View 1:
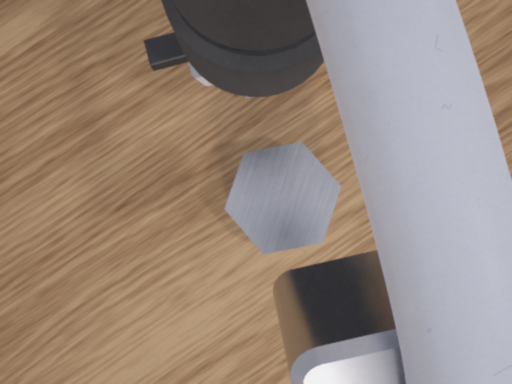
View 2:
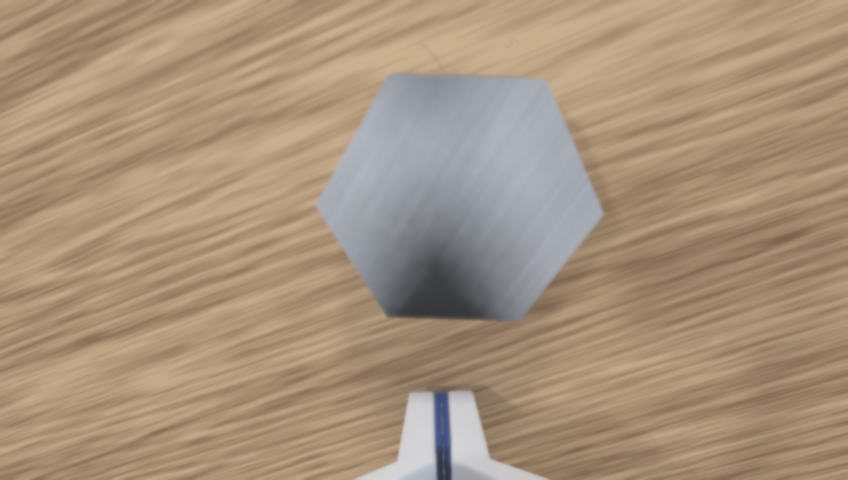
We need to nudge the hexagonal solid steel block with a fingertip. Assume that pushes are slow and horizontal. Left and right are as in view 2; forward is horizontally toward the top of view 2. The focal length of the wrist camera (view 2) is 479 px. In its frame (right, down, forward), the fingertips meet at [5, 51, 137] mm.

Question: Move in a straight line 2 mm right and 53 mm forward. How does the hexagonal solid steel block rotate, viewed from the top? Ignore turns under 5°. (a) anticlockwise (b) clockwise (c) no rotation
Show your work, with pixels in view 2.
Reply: The push goes from [442, 419] to [451, 245].
In view 2, it goes mostly up.
The center of mass is at [456, 192]. Projected to the push's height, it's at [455, 187].
The push's line passes through the center of mass.
Pushing up, through the center of mass, slides it with almost no turn.
Answer: c
